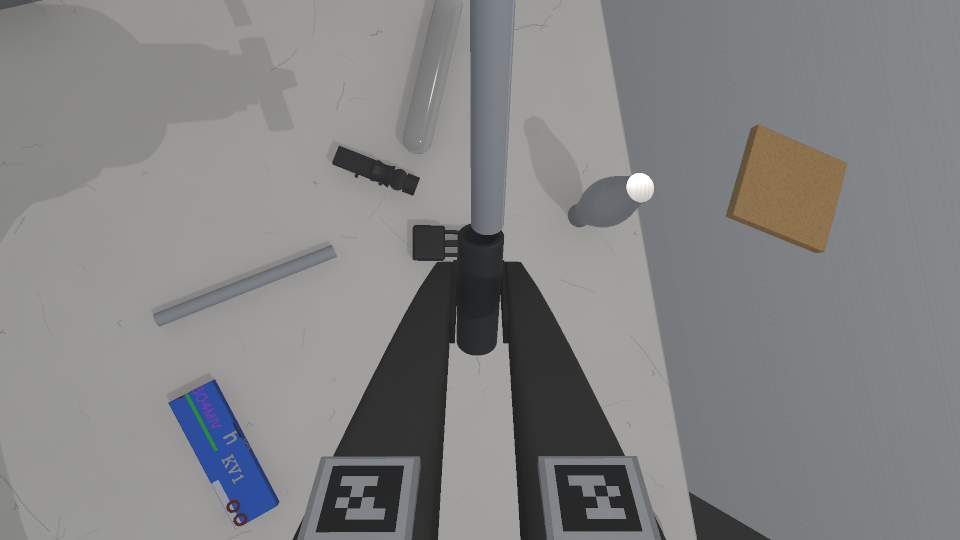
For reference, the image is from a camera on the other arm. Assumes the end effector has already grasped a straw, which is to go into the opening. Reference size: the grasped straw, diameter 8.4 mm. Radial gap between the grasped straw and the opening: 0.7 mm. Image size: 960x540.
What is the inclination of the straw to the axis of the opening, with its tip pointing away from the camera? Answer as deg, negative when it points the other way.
9

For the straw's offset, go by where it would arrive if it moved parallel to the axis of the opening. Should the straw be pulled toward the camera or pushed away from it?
pushed

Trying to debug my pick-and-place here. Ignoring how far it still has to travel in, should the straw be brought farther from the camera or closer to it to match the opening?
Farther

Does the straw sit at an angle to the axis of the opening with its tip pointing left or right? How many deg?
right, 1°
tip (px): (487, 223)
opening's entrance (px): (480, 234)
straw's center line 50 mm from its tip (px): (492, 28)
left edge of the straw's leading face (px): (471, 223)
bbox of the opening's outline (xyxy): [462, 224, 498, 244]
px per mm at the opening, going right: 3.7
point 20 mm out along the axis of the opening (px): (483, 167)
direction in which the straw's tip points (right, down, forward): [-0.01, 0.69, 0.73]
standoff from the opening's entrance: 6.8 mm
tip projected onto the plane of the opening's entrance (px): (486, 245)
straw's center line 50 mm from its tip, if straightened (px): (497, 15)
